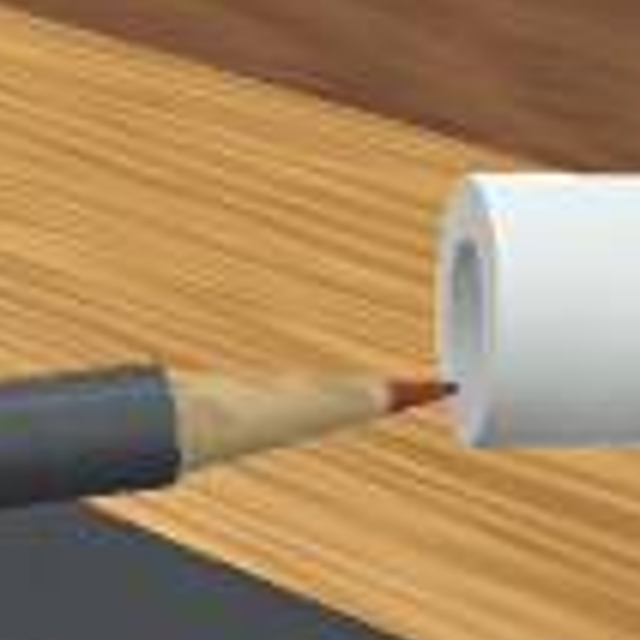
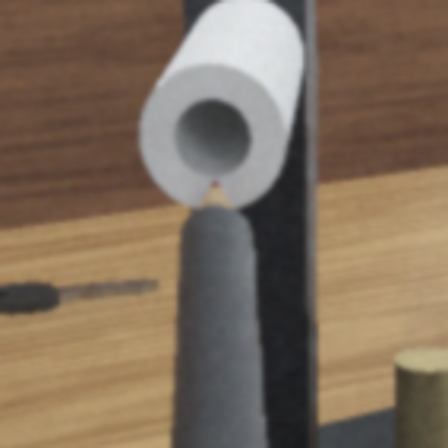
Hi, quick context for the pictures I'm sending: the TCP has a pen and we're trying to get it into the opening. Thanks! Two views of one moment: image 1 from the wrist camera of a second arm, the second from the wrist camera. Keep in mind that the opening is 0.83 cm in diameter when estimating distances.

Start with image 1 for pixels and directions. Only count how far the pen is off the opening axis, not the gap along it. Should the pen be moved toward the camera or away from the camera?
toward the camera
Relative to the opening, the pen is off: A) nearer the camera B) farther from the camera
B
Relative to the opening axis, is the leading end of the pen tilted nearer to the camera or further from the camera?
further
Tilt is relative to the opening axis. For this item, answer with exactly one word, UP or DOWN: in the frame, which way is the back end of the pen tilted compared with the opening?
DOWN
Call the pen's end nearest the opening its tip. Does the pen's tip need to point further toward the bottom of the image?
Yes
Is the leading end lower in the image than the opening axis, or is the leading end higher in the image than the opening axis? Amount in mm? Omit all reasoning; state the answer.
lower, 4.5 mm
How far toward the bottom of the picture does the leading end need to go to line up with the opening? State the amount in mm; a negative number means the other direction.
-4.5
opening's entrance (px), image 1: [465, 309]
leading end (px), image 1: [456, 387]
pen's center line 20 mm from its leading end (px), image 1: [112, 430]
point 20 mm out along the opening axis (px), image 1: [113, 308]
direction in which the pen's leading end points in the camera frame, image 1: [0.95, -0.12, 0.28]
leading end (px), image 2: [215, 183]
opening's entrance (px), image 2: [212, 138]
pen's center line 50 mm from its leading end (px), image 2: [217, 385]
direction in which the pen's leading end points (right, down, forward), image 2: [-0.08, -0.51, 0.86]
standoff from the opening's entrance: 0.2 mm
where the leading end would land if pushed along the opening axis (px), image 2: [215, 183]
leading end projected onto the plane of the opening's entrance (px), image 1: [460, 387]
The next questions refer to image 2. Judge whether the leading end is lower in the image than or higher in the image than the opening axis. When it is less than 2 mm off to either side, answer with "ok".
lower
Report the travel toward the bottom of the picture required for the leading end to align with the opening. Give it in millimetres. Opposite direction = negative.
-4.7
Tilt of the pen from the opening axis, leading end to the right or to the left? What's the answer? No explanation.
left
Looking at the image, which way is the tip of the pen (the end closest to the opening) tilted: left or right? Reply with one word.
left
